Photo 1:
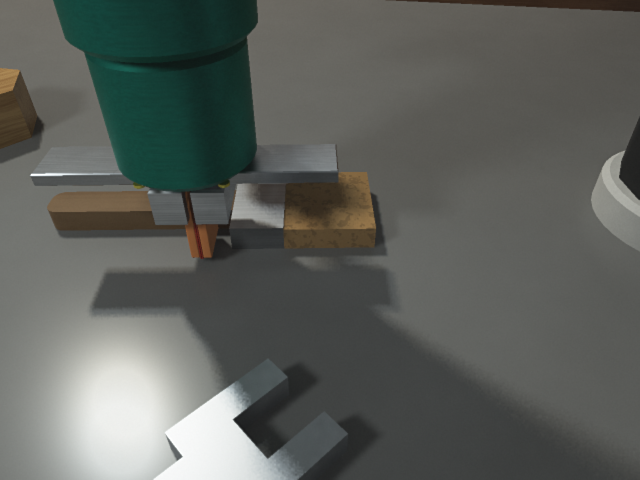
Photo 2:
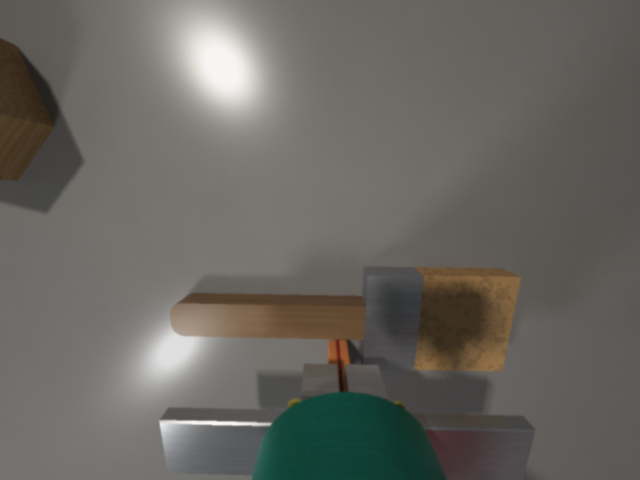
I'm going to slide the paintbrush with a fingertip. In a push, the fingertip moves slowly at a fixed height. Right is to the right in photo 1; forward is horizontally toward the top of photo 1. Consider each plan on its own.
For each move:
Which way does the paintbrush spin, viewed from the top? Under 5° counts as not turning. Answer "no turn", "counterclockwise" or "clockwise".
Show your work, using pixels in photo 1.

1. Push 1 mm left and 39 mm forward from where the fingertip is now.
Center of mass: (245, 208)
Path: (205, 243) to (216, 197)
Looking along the push, its line passes 17 mm left of the center of mass.
Pushing on the left turns it clockwise.
Answer: clockwise

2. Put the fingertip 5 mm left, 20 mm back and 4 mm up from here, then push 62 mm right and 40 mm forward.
Center of mass: (245, 208)
Path: (186, 265) to (322, 212)
Looking along the push, its line passes 26 mm right of the center of mass.
Pushing on the right turns it counterclockwise.
Answer: counterclockwise

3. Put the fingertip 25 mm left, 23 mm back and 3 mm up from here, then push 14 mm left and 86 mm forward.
Center of mass: (245, 208)
Path: (140, 271) to (155, 170)
Looking along the push, its line passes 50 mm left of the center of mass.
Pushing on the left turns it clockwise.
Answer: clockwise
